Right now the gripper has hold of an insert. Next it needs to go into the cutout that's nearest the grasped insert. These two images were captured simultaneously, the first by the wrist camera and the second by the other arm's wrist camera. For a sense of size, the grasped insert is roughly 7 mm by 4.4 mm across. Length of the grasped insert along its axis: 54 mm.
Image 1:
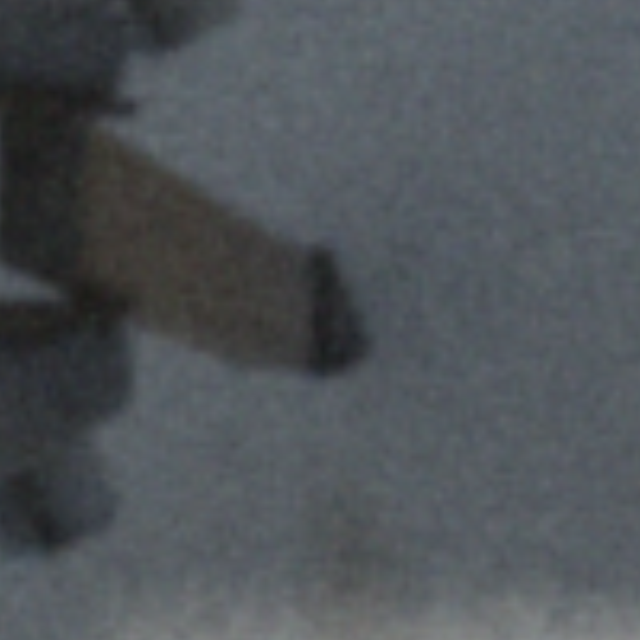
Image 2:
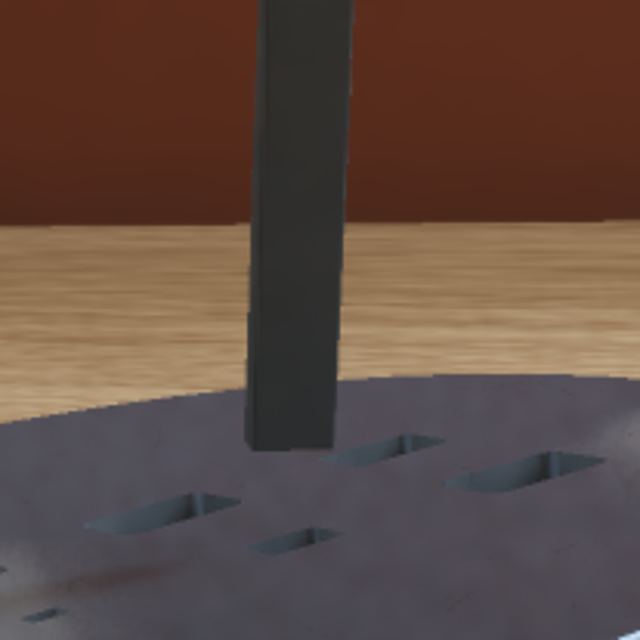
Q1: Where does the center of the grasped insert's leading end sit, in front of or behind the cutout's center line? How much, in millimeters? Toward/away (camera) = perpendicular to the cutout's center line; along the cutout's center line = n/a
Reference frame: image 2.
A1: 0 mm
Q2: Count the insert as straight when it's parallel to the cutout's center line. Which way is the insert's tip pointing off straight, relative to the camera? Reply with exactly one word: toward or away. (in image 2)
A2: away
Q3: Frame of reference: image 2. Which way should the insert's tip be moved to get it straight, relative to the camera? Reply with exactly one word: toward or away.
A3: toward
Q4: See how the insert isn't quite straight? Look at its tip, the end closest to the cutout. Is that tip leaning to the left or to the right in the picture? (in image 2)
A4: Left
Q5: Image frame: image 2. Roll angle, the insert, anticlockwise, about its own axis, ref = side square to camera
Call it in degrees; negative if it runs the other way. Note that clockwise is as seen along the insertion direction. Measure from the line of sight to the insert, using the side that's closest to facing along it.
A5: 12
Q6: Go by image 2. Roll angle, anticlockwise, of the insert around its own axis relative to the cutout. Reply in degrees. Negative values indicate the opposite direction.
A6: -24
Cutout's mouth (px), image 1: [314, 315]
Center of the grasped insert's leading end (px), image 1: [272, 310]
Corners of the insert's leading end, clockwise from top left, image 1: [237, 251], [311, 250], [308, 370], [234, 370]
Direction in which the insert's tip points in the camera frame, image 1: [0.20, 0.11, 0.97]
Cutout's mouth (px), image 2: [294, 540]
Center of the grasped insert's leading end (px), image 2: [289, 443]
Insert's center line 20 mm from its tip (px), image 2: [298, 204]
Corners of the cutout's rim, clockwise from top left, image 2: [239, 548], [313, 526], [348, 533], [274, 555]
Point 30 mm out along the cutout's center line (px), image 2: [250, 185]
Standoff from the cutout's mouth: 8 mm
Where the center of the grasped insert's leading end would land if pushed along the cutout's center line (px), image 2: [300, 538]
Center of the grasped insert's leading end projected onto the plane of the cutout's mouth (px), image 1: [309, 304]
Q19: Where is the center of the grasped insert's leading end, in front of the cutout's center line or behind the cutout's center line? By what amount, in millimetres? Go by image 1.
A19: 0 mm
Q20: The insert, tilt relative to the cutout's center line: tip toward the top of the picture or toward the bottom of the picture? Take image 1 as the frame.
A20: Down
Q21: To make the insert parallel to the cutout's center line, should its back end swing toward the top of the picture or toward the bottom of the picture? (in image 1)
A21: Down
